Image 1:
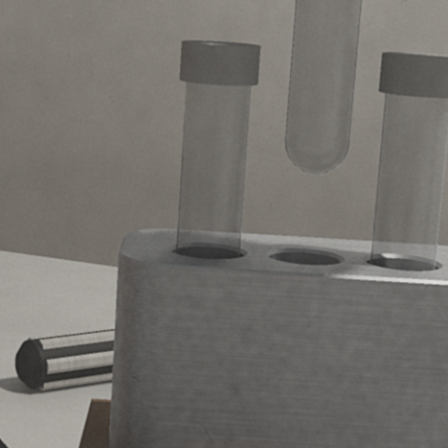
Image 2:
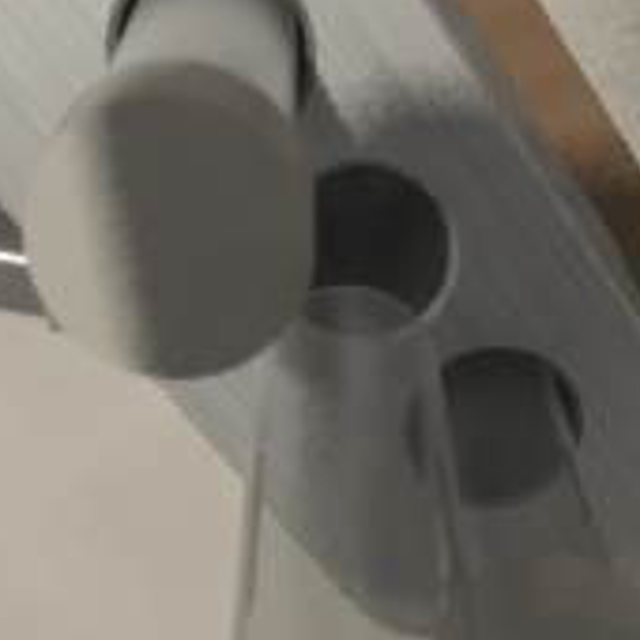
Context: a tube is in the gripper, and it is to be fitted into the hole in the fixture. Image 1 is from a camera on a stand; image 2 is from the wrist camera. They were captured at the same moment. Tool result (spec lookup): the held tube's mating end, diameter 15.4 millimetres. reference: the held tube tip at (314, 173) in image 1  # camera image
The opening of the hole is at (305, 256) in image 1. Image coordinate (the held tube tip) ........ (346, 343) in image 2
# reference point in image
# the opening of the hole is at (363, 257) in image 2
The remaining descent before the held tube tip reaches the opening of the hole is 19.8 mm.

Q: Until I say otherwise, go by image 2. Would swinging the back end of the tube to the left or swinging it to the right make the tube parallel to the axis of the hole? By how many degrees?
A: 0 deg

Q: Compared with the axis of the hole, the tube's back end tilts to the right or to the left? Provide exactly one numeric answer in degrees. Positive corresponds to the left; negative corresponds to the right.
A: 0

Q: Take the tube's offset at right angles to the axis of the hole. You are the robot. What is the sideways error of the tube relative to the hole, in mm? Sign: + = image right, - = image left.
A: -2 mm

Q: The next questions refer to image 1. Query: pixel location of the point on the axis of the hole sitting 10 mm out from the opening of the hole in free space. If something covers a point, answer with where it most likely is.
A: (308, 215)

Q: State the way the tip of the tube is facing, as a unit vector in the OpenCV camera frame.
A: [-0.06, 0.98, 0.19]

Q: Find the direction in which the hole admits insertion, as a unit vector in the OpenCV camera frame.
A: [-0.06, 0.98, 0.20]

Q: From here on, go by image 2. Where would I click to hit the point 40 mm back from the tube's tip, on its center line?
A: (354, 590)

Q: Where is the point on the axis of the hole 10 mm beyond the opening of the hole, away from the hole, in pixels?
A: (366, 295)

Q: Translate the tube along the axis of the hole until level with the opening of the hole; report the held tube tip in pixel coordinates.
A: (342, 262)

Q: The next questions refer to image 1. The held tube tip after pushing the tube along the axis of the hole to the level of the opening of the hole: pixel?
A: (308, 254)
